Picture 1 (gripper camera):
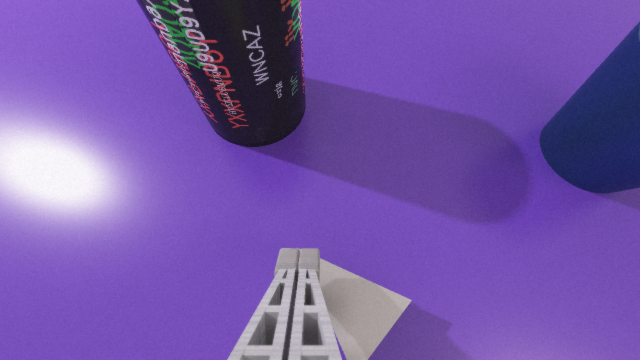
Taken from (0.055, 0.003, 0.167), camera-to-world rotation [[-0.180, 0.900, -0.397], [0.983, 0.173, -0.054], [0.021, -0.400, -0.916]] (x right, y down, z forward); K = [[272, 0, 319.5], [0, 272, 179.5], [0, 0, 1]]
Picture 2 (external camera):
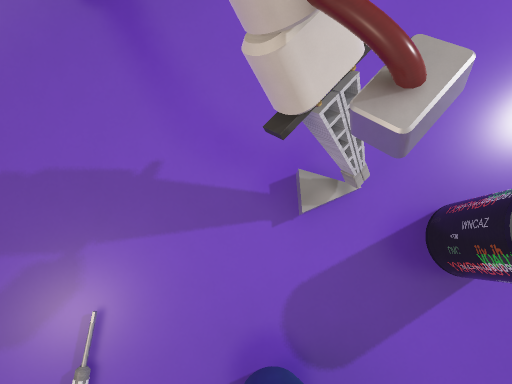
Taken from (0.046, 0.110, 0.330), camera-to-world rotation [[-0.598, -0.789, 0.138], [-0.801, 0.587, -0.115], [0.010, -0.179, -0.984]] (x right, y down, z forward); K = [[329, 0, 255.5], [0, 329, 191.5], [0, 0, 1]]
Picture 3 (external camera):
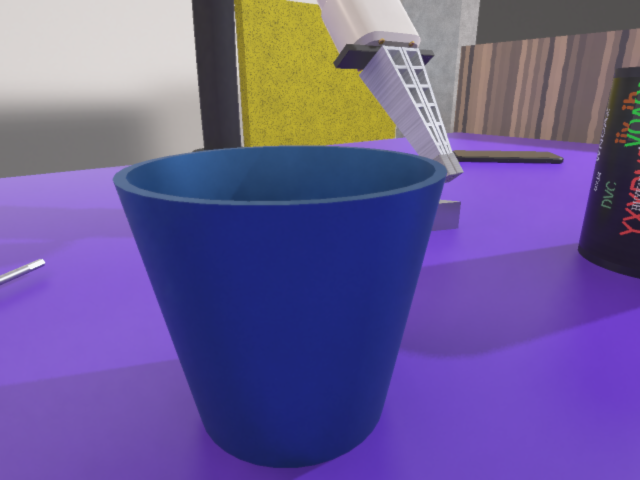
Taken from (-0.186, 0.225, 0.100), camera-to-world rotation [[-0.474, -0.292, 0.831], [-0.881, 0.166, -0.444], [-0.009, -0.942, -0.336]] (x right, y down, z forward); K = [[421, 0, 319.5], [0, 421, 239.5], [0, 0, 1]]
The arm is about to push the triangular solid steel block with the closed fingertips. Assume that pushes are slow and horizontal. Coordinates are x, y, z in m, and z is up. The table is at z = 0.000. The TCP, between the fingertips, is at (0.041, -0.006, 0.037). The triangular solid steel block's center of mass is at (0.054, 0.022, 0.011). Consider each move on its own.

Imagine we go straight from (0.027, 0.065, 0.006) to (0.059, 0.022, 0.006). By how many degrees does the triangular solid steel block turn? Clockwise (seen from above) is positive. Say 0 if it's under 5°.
45

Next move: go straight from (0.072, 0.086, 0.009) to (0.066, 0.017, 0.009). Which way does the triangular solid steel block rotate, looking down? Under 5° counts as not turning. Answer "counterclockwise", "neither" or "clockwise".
clockwise

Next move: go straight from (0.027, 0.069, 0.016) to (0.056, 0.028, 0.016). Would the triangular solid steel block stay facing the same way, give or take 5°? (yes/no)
no

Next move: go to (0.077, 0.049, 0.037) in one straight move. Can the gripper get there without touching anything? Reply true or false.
true

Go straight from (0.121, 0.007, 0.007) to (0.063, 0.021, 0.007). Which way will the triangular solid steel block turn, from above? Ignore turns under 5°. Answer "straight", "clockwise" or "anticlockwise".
anticlockwise

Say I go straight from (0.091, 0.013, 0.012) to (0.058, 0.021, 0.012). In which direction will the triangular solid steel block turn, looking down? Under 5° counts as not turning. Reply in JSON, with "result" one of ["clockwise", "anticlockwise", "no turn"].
{"result": "anticlockwise"}

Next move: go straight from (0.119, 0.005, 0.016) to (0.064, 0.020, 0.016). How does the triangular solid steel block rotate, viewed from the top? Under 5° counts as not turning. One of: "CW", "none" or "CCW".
CCW

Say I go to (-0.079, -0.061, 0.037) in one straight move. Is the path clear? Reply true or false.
false
